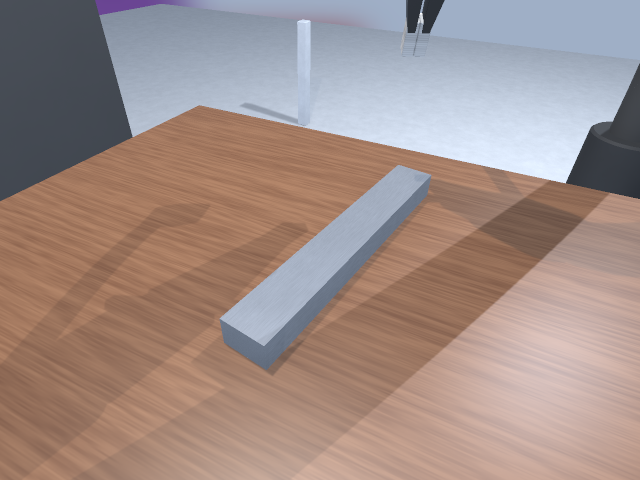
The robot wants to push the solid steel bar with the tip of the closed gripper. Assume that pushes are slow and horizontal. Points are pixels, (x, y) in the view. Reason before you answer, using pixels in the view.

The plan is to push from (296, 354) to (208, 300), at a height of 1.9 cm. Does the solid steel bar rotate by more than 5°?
Center of mass: (349, 241)
Looking along the push, its line passes 11.9 cm left of the center of mass.
Pushing on the left turns it clockwise.
Answer: Yes.
